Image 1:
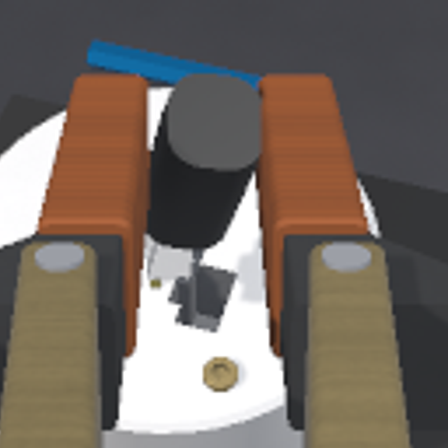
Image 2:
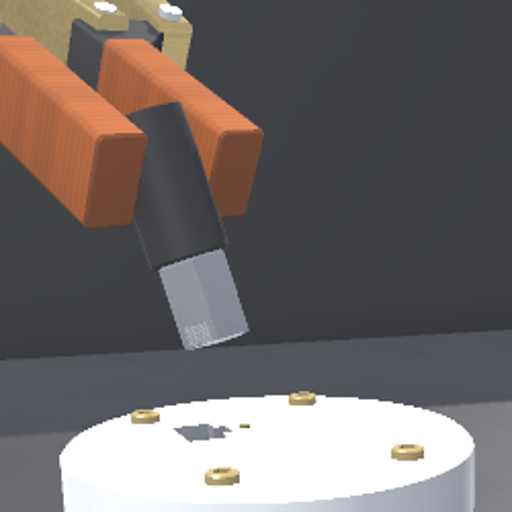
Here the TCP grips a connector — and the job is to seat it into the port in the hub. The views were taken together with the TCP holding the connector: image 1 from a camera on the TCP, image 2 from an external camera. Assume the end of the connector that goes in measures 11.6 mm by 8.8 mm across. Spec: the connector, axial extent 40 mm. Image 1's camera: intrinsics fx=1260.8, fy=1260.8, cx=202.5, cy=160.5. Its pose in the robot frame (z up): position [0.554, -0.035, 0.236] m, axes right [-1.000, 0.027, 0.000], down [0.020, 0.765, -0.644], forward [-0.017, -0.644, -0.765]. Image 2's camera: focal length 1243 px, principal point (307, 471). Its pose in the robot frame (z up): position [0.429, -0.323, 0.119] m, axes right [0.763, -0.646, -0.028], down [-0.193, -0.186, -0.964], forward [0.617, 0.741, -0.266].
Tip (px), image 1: (169, 245)
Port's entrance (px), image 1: (206, 297)
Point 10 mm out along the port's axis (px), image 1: (206, 260)
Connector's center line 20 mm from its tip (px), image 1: (190, 190)
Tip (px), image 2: (217, 341)
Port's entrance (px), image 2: (199, 432)
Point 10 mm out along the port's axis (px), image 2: (196, 376)
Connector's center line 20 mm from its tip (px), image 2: (180, 231)
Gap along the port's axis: 15.3 mm
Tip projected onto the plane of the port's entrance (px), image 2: (221, 426)
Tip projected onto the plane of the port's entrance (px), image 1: (171, 303)
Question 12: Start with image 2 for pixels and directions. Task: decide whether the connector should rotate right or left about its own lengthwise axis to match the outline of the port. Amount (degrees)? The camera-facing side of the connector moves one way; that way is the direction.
17° left
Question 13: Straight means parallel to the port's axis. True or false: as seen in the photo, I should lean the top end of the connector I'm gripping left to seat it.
False
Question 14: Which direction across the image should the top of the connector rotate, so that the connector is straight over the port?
Right
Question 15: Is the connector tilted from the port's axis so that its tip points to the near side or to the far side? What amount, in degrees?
6° to the near side
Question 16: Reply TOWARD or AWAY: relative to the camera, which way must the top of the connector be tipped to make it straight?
TOWARD
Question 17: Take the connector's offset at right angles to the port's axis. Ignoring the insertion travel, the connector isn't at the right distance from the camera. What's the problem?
It's too far from the camera.
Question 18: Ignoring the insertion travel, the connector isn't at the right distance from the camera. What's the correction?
Bring it closer to the camera.
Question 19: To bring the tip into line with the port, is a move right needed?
No
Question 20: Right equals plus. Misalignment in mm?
3.9 mm
